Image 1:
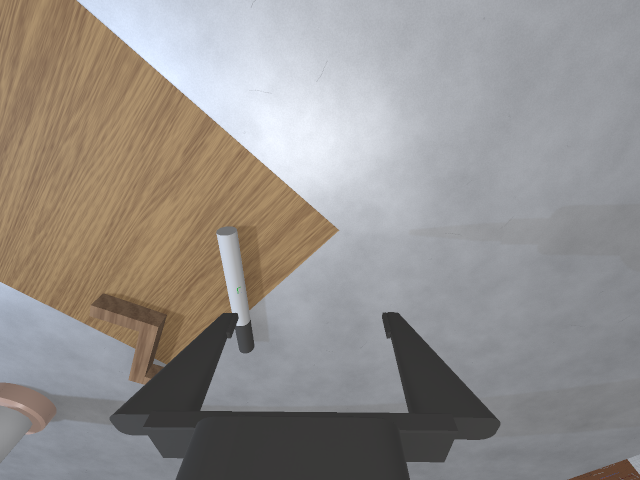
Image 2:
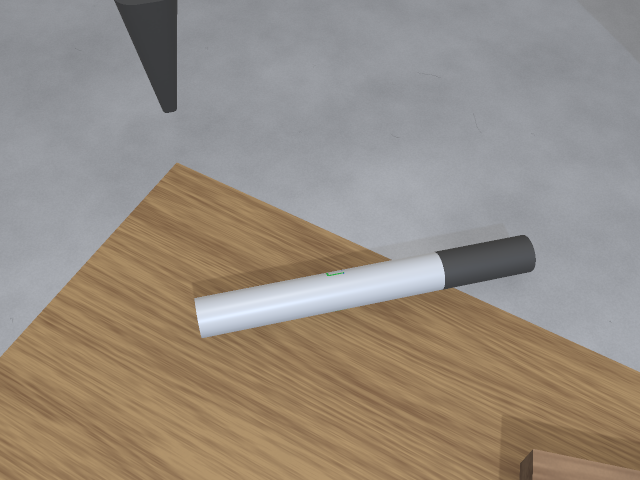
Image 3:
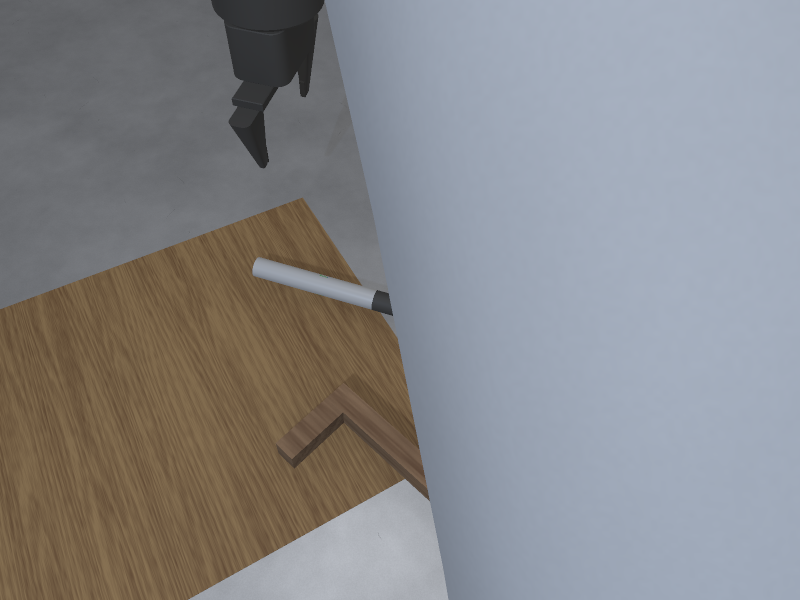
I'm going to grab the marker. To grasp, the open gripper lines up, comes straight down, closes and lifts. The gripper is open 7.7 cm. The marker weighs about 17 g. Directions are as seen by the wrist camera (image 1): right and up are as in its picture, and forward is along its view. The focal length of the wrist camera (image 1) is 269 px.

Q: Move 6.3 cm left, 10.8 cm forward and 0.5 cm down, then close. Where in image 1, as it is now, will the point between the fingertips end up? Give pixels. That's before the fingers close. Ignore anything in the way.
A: [246, 288]

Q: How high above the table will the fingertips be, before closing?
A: 0.4 cm

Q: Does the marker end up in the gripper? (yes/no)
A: yes

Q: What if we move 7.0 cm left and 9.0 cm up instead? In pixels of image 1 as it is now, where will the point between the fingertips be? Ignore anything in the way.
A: [178, 147]

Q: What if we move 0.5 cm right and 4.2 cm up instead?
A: [318, 235]

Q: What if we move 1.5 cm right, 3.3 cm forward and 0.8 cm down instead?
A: [334, 313]

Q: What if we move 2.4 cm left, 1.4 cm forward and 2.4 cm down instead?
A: [269, 347]

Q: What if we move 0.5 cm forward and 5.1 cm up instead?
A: [309, 220]

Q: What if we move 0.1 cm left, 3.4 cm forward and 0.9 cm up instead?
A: [310, 287]

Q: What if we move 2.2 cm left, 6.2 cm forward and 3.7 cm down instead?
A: [283, 340]
